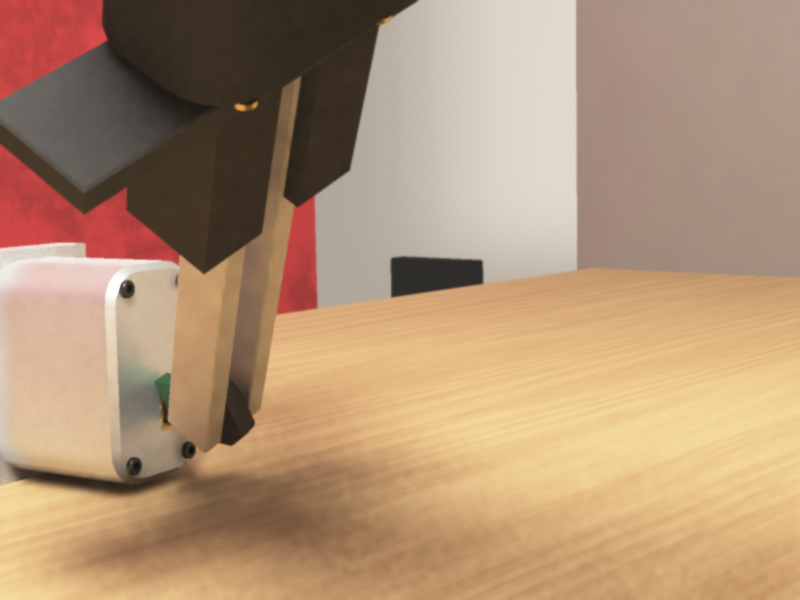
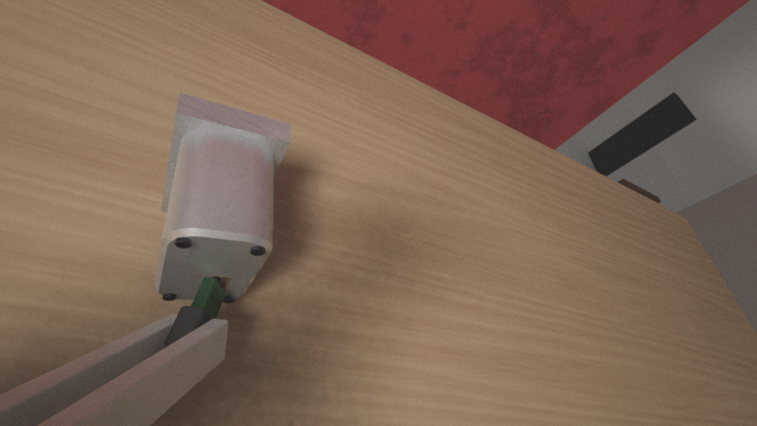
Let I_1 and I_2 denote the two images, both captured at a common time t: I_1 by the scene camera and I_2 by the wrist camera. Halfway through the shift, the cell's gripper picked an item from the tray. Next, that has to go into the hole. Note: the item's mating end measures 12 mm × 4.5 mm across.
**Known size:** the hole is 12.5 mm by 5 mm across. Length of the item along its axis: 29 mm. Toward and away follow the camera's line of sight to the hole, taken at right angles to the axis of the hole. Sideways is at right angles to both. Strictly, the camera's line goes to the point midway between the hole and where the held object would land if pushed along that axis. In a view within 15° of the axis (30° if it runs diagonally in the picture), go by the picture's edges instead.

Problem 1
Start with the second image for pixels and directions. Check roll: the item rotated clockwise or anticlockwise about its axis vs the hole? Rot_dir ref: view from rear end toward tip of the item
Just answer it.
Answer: anticlockwise
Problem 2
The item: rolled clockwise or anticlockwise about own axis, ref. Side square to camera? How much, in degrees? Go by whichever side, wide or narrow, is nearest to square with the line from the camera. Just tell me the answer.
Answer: 26° anticlockwise
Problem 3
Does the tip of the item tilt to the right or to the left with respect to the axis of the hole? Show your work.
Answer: Tip at (215, 285)
10 mm back along its center line: (204, 312)
If it were straight, that would be at (212, 313)
The difference has a component of 8.6 px to the left
At about 3.23 px/mm, that's 8.6 / 3.23 = 2.7 mm
Its rear end leans asin(2.7 / 10) = 16° that way, so its tip points to the right
So: right
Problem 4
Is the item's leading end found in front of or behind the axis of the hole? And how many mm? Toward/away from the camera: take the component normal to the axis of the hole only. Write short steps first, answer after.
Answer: The second image: tip at (215, 285), hole at (218, 284)
The first image: tip at (169, 396), hole at (168, 401)
Let g be the gap along the axis, d the offset away from the second image's camera, and s the offset to the right in the second image
s ≈ -0.9 mm
In the second image it looks 0.6 mm out along the axis: 0.93 g + 0.38 d = 0.6
In the first image it looks -1.3 mm across the axis (down is positive): 0.93 d - 0.36 s = -1.3
Solving: g = 1.4 mm, d = -1.7 mm
So: 1.7 mm in front
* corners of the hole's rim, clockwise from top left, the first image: (161, 378), (174, 375), (176, 424), (163, 427)
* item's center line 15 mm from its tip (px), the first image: (204, 403)
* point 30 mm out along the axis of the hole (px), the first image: (264, 411)
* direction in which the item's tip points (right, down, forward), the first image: [-0.68, -0.07, 0.73]
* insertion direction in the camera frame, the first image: [-0.85, -0.04, 0.52]
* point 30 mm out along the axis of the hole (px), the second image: (209, 372)
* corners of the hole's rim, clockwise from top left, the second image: (213, 276), (228, 277), (222, 290), (207, 289)
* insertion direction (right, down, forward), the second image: [-0.14, -0.84, 0.52]
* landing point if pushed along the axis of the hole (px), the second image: (215, 282)
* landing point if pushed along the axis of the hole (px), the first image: (165, 396)
